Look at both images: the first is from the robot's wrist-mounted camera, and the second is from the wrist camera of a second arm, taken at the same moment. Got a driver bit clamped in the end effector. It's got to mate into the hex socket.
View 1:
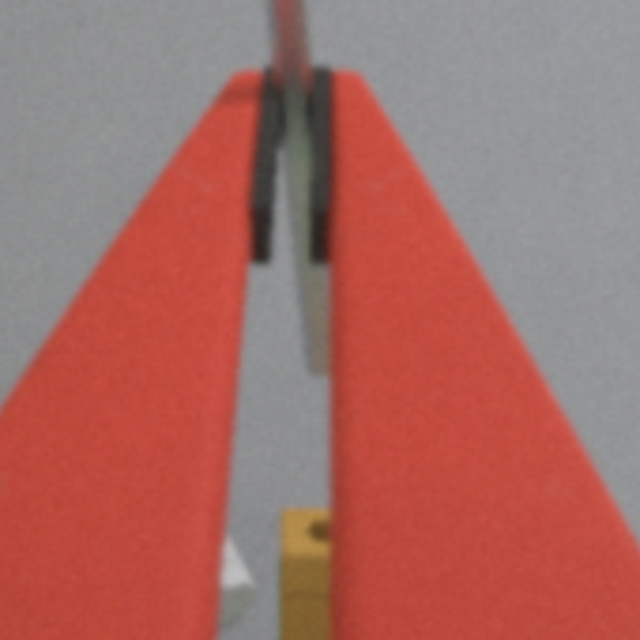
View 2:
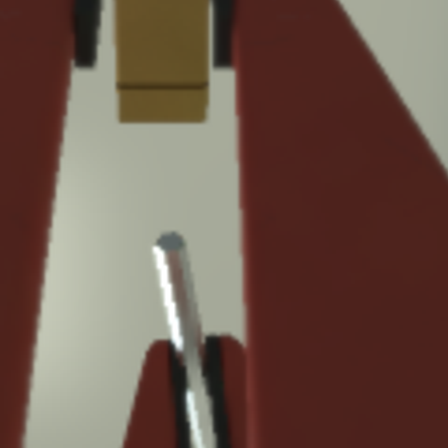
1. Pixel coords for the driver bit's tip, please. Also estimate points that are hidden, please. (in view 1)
(323, 369)
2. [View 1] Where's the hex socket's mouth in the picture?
(324, 530)
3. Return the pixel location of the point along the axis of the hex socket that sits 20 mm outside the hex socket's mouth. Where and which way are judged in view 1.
(328, 384)
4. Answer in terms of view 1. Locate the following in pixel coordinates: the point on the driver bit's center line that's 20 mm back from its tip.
(305, 200)
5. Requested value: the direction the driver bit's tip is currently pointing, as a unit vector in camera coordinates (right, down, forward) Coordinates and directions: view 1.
[0.08, 0.93, 0.36]
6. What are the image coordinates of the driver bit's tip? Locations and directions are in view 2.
(169, 241)
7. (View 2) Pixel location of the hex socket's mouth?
(162, 95)
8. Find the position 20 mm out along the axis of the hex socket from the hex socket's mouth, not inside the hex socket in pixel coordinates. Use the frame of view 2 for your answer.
(163, 211)
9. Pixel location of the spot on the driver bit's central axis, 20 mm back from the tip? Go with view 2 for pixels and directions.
(188, 336)
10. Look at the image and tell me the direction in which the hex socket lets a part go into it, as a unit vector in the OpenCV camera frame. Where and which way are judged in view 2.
[0.01, -0.79, -0.61]
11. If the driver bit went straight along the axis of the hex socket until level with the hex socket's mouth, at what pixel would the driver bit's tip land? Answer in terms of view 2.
(168, 109)
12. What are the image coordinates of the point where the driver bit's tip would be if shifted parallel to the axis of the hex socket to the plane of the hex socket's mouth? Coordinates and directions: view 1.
(318, 541)
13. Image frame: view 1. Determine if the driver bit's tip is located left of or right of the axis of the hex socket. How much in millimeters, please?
1 mm left
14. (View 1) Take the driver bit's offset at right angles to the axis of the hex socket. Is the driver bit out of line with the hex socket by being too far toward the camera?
Yes
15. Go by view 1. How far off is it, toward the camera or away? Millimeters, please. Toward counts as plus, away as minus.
+2 mm
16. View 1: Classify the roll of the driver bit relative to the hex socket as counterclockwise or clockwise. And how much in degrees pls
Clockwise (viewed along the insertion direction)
Unclear from this view: somewhere between 13° clockwise and 23° counterclockwise. A closer look or another angle would help.
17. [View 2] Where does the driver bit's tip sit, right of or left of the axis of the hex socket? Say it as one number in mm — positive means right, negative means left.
1
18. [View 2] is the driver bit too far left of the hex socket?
no
